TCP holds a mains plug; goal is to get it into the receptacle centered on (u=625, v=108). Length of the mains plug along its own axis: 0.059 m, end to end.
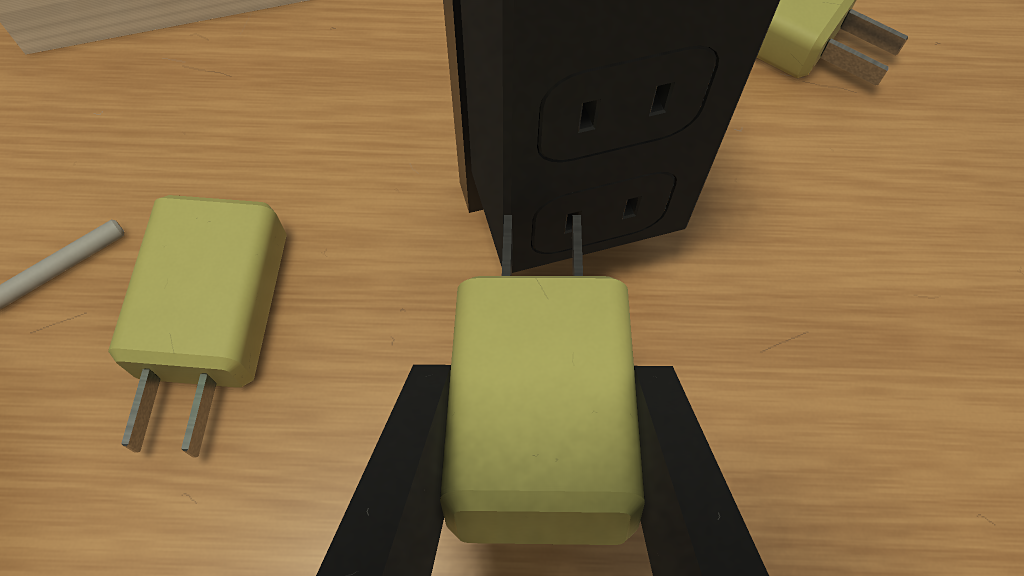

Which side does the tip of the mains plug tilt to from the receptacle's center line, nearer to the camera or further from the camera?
further
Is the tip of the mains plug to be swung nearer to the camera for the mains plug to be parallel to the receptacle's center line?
yes
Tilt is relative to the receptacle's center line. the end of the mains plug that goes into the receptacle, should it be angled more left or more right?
left
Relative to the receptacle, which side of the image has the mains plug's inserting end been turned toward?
Right
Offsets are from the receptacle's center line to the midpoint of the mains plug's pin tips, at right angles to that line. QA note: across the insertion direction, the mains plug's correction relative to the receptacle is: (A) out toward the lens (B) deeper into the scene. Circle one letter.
A
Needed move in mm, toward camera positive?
20.1 mm
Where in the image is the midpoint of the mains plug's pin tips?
(542, 225)
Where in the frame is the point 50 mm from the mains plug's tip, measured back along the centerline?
(541, 471)
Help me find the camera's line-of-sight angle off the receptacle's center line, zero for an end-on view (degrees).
57 degrees
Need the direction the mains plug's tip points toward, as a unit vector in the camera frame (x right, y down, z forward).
[0.02, -0.79, 0.61]
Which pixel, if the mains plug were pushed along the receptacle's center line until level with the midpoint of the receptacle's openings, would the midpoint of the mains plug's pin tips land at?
(535, 206)
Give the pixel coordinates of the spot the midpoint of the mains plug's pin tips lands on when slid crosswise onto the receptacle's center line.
(634, 128)
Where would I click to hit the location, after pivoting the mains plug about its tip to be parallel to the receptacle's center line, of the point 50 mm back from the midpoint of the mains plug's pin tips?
(631, 481)
